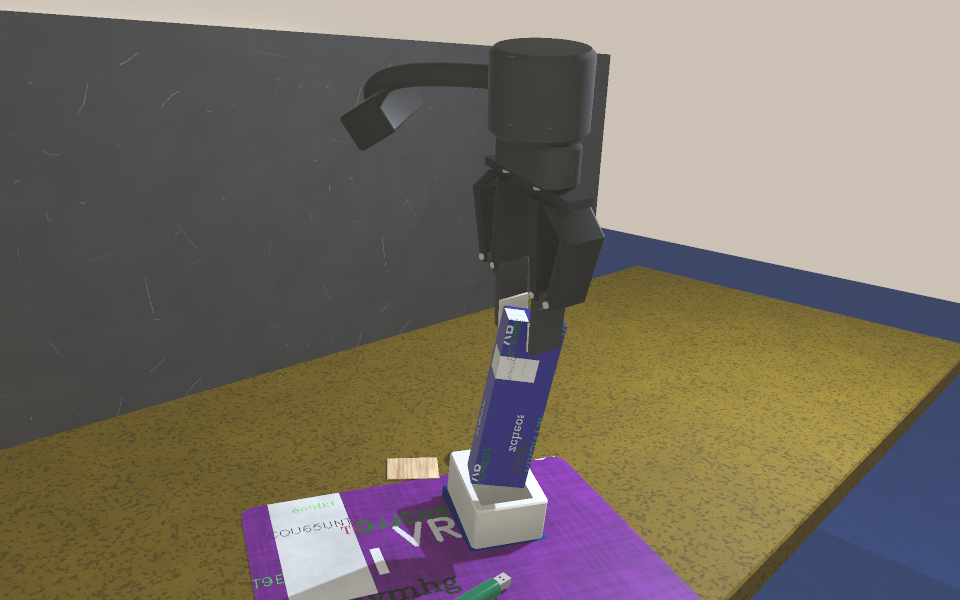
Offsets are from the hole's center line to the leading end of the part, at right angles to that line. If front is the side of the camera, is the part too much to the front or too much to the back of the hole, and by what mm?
Too much to the front, 12.4 mm.
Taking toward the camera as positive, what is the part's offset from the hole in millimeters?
12.4 mm
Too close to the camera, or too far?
Too close.
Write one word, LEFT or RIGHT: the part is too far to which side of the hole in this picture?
LEFT
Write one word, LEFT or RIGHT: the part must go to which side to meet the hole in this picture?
RIGHT
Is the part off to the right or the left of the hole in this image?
The left
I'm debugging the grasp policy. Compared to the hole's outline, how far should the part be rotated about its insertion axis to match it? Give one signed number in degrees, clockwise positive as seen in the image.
-10.8°
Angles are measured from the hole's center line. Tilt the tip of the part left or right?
Right
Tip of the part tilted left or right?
Left
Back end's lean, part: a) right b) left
a
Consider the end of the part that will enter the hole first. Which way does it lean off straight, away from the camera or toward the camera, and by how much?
Toward the camera, 3.2°
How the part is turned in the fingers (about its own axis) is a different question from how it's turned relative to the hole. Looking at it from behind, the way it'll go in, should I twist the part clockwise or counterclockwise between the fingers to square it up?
counterclockwise
